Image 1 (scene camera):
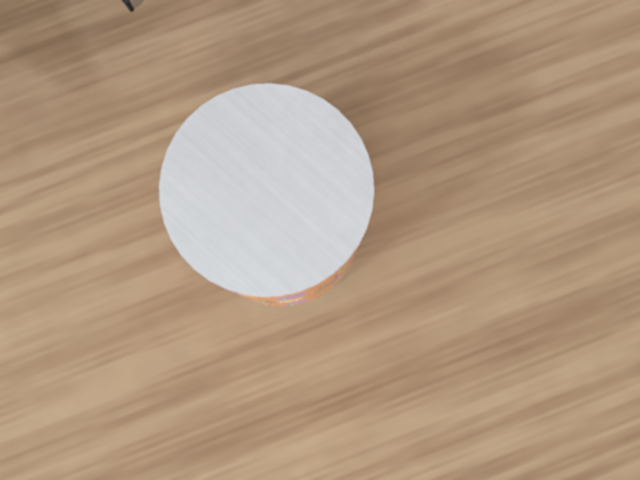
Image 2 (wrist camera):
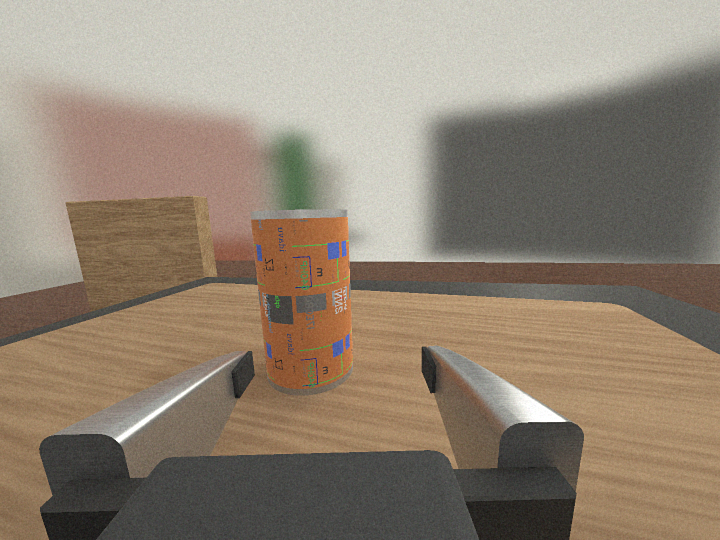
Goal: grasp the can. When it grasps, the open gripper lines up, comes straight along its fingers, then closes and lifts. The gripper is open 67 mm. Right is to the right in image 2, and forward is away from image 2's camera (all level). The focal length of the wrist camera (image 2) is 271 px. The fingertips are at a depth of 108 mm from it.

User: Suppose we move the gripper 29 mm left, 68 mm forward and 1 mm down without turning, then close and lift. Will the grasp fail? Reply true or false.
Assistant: true

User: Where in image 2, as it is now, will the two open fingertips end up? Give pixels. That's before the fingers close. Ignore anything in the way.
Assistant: (250, 308) and (353, 306)

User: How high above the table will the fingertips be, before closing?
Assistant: 60 mm

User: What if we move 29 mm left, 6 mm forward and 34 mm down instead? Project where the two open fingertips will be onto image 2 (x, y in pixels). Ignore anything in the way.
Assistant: (201, 427) and (351, 423)

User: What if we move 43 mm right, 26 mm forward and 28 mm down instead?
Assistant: (362, 383) and (492, 379)

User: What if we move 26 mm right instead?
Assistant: (318, 361) and (486, 356)
